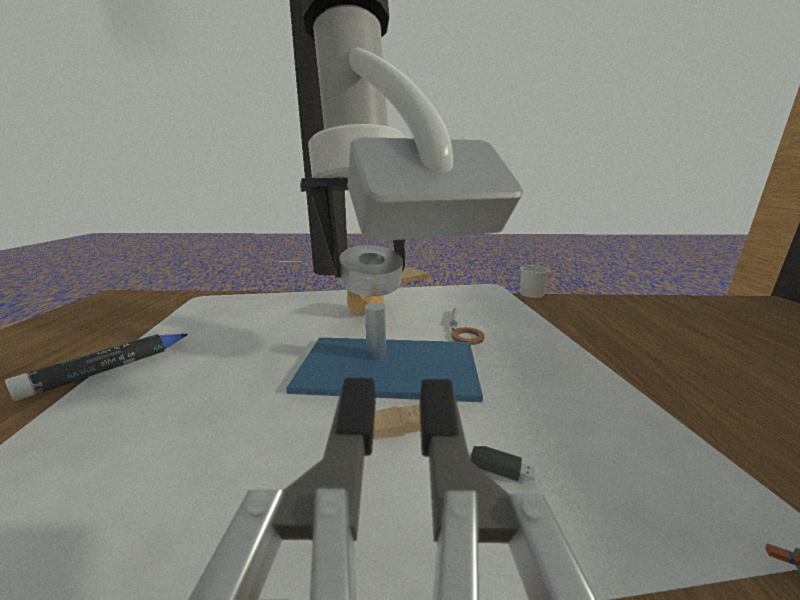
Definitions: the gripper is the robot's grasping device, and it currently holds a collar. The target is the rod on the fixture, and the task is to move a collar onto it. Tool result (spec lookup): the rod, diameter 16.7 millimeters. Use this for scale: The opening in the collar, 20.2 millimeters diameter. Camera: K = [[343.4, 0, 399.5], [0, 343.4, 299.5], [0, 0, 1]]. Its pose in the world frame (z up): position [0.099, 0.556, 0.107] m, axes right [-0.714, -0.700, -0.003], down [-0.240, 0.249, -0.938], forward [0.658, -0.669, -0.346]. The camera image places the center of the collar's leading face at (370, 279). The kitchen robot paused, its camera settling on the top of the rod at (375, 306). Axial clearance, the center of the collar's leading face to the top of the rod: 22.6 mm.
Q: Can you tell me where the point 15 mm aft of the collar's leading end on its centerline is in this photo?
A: (371, 262)

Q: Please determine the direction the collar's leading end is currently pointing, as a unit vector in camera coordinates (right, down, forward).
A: [-0.09, 0.82, 0.56]

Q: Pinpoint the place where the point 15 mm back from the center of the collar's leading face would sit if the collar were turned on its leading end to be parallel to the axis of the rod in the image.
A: (369, 261)

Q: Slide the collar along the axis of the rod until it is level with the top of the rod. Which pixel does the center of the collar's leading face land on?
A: (371, 306)

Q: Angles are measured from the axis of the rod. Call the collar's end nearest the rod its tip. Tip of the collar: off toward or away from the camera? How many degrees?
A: Away, 14°

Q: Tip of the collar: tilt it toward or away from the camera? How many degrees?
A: Toward, 14°

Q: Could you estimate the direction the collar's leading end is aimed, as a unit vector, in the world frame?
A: [0.23, -0.11, -0.97]

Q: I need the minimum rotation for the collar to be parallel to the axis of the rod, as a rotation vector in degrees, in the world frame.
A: [6, 14, 0]

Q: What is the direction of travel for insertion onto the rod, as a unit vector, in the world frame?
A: [0.00, 0.00, -1.00]

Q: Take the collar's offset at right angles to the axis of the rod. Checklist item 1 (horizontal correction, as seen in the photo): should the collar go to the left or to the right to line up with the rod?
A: Right

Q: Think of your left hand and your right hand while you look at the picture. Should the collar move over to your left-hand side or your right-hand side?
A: It should move over to the right-hand side.

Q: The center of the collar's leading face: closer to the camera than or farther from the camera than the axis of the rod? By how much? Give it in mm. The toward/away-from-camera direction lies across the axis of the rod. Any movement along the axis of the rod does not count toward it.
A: Can't tell exactly from this view: probably between 5.0 mm closer and 5.0 mm farther. I'd look again from closer, or from another side.

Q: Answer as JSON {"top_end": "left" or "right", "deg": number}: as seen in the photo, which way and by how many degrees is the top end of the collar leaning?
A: {"top_end": "right", "deg": 4}

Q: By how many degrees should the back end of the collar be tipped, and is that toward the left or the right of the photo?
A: 4°, toward the left.

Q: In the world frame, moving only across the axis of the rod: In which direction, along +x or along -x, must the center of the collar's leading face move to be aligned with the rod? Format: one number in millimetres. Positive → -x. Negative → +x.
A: 1.8
